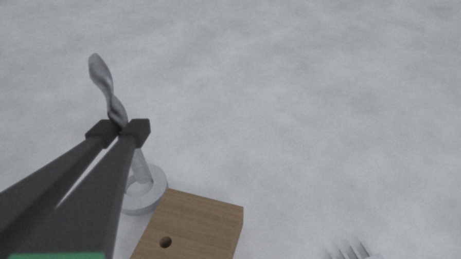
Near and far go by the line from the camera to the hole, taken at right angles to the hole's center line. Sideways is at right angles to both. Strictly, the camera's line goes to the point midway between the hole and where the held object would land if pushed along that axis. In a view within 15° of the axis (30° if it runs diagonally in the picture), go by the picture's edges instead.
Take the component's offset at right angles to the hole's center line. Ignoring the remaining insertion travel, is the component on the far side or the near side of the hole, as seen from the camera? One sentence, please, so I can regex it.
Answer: It is on the far side.

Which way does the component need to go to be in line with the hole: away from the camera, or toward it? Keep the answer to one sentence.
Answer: It needs to go toward the camera.

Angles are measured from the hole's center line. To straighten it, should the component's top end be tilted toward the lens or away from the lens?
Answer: Toward the lens, 3 degrees.

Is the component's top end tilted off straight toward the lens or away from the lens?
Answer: Away from the lens, 3 degrees.

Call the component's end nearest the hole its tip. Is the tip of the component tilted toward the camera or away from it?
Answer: toward

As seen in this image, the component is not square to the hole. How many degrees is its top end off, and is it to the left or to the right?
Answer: 3 degrees, to the left

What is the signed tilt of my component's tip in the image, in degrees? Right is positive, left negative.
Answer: 3°
